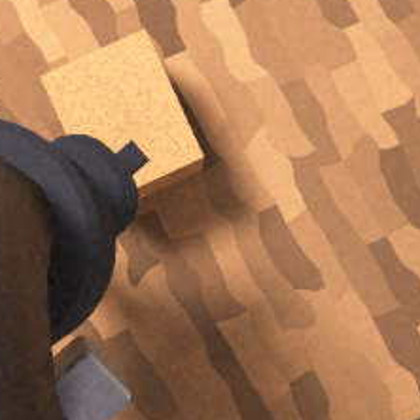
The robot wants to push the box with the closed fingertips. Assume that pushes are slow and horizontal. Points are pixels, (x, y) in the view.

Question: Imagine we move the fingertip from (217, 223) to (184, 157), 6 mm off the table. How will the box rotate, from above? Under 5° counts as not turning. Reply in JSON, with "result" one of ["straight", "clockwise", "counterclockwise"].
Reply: {"result": "counterclockwise"}
